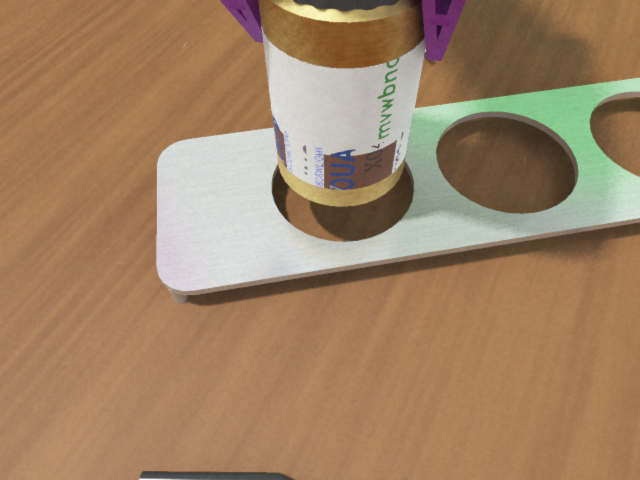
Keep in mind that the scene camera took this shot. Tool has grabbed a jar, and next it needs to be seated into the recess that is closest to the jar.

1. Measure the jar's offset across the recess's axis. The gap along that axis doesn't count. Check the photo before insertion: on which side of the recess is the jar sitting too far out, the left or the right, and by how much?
The left, 0.9 mm
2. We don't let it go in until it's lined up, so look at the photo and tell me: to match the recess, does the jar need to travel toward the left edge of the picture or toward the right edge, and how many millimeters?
Toward the right edge, 0.9 mm
